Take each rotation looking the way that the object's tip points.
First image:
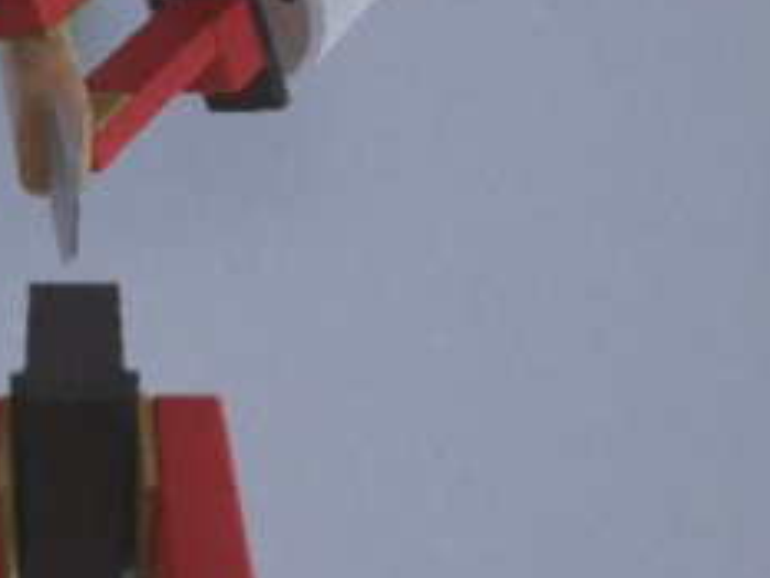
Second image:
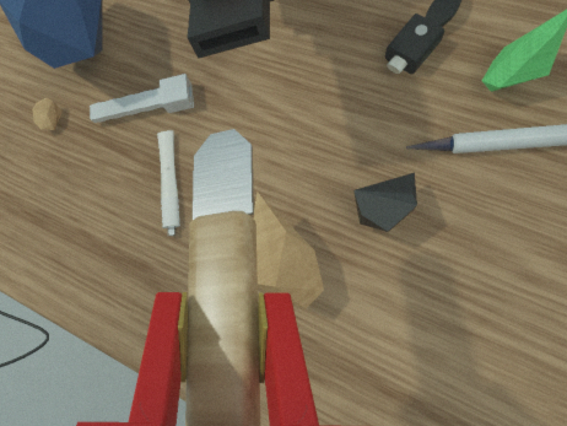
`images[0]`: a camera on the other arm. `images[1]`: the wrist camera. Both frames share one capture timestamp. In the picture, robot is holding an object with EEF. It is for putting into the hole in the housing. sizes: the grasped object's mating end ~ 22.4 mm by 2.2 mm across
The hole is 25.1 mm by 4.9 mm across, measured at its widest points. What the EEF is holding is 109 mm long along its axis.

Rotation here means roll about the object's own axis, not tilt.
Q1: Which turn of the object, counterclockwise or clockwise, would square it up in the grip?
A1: clockwise
